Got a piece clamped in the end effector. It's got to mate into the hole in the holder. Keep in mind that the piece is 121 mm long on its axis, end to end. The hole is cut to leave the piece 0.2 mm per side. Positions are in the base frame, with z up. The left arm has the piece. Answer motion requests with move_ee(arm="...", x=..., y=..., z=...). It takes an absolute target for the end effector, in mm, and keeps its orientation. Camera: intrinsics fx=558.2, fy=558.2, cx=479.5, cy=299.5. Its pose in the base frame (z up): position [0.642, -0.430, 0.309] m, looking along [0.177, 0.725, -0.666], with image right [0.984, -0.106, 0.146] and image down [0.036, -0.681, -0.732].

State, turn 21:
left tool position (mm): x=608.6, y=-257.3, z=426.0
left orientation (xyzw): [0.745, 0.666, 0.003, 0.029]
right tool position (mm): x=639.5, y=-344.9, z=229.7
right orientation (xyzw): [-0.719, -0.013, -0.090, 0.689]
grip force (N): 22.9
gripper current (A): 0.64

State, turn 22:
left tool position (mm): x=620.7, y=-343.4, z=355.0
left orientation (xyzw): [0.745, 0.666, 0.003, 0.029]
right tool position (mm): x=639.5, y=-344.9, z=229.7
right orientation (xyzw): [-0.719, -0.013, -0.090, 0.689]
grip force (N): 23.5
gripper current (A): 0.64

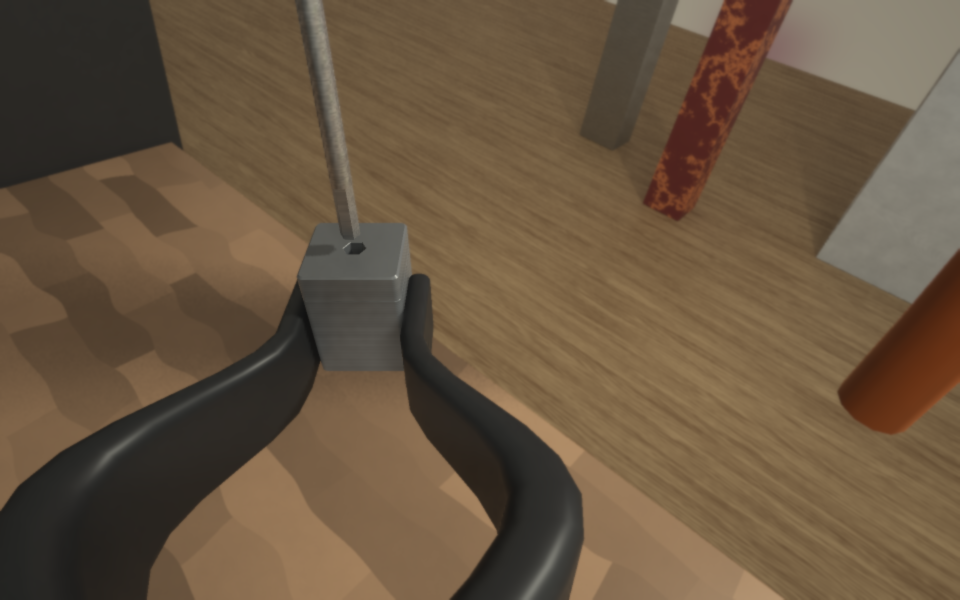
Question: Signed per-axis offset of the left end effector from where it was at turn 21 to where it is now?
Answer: x=12.1, y=-86.1, z=-71.0

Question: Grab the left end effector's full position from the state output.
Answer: x=620.7, y=-343.4, z=355.0

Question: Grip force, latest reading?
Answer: 23.5 N

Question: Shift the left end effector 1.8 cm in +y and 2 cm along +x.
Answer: move_ee(arm="left", x=640.7, y=-325.4, z=355.0)
